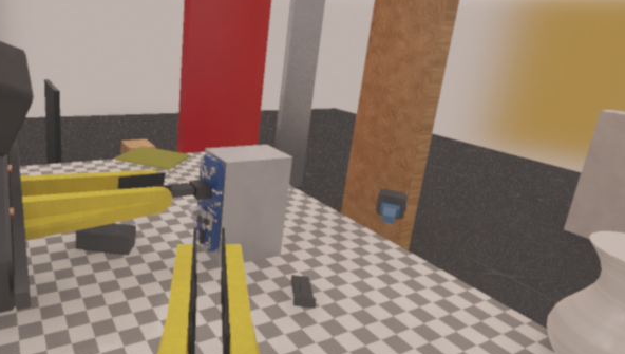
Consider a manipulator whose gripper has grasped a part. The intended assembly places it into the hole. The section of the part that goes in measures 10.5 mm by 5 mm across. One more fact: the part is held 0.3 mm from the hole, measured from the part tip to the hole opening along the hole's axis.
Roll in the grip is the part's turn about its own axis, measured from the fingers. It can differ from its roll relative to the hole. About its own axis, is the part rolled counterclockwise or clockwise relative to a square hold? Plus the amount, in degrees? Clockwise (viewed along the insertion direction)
Unclear from this view: probably between 5.0° clockwise and 24.0° counterclockwise. A closer look or another angle would help.
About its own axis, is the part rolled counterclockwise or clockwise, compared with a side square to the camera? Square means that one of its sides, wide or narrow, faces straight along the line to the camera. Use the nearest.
clockwise
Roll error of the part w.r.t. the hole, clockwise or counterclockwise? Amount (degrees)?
Can't tell exactly from this view: probably between 10.0° clockwise and 19.0° counterclockwise. I'd look again from closer, or from another side.
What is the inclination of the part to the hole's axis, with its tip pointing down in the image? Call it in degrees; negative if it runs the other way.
-0.7
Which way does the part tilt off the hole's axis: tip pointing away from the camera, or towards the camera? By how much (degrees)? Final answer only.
away, 2.0°
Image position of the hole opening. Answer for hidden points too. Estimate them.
(192, 190)
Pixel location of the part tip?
(190, 188)
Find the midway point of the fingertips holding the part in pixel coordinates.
(166, 190)
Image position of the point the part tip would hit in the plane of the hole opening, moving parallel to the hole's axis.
(191, 188)
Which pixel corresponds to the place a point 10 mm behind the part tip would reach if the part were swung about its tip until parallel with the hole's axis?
(176, 190)
